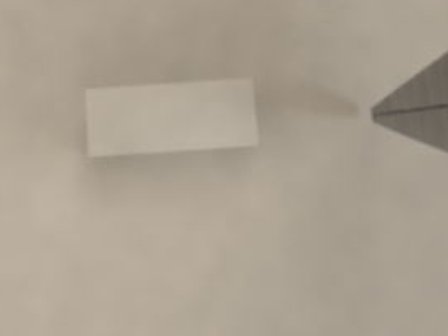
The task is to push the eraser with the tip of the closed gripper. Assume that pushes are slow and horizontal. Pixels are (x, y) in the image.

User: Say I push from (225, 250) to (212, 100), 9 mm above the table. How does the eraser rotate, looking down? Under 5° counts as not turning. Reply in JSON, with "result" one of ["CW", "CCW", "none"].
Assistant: {"result": "CCW"}
